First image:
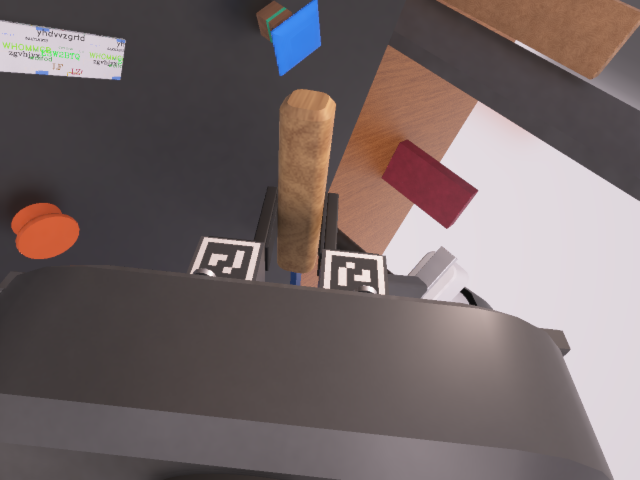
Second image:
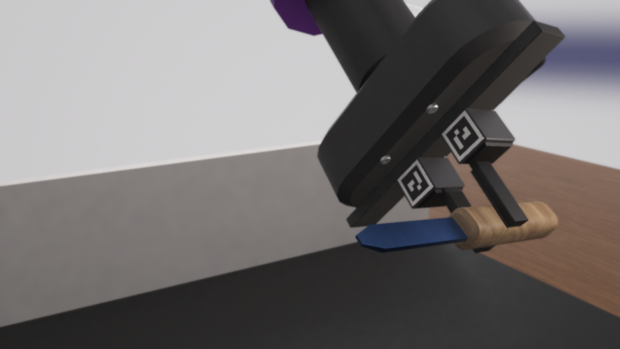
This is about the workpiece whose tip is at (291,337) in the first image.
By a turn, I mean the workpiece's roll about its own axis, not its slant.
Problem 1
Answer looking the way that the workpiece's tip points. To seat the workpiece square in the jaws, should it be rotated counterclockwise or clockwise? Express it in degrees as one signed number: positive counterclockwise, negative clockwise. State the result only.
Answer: 7.6

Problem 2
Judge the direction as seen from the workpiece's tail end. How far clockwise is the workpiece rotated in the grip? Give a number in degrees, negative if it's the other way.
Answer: 7.6

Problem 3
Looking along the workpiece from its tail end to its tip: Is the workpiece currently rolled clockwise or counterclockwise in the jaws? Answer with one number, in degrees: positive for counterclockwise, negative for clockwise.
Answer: -7.6

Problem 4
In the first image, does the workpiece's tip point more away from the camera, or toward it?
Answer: Away
